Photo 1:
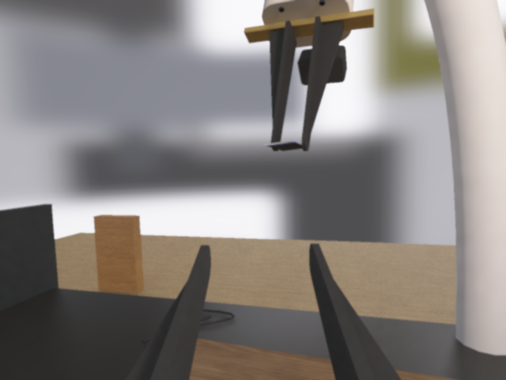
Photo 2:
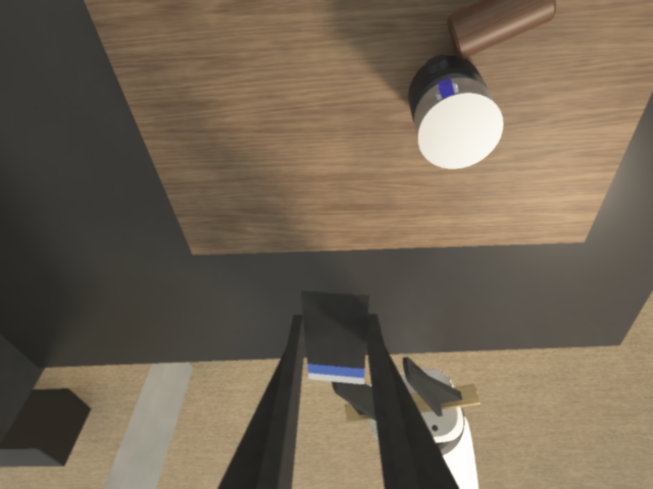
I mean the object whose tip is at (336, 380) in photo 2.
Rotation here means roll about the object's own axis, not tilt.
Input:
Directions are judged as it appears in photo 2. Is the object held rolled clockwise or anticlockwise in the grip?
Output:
Clockwise

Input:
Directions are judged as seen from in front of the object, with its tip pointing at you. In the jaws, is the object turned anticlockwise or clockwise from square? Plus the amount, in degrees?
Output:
7 degrees anticlockwise
